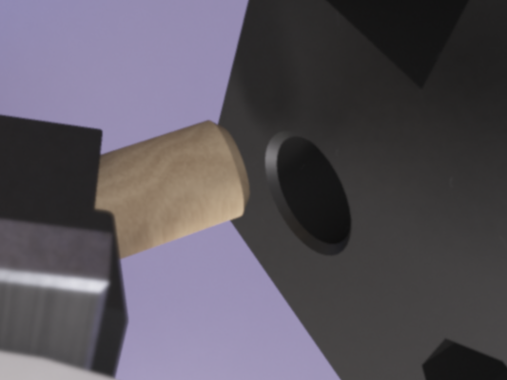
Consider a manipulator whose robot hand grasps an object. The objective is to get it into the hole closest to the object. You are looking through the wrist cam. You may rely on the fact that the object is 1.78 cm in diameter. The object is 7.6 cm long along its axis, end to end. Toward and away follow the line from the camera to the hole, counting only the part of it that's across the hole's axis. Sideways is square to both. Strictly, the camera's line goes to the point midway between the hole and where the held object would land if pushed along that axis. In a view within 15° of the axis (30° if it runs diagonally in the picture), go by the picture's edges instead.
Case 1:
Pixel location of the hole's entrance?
(305, 193)

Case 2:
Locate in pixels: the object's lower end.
(233, 164)

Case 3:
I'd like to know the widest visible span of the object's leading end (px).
78 px

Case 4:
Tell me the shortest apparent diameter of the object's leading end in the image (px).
19 px

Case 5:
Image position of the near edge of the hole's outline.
(335, 182)

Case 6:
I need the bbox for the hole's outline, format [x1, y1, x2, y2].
[270, 139, 344, 247]

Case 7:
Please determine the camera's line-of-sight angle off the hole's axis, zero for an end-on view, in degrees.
58.4 degrees

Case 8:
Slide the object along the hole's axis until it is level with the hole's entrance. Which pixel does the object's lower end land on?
(278, 145)

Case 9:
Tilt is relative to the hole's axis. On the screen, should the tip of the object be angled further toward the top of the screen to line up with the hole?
Yes

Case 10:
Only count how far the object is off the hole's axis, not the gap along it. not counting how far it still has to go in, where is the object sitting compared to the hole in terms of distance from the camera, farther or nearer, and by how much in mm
farther, 1 mm

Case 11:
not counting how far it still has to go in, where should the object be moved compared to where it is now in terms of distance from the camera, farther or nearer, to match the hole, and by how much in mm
nearer, 1 mm

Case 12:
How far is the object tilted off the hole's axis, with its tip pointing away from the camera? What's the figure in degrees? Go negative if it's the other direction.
-12.6

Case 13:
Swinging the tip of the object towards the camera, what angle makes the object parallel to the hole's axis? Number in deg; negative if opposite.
-12.6
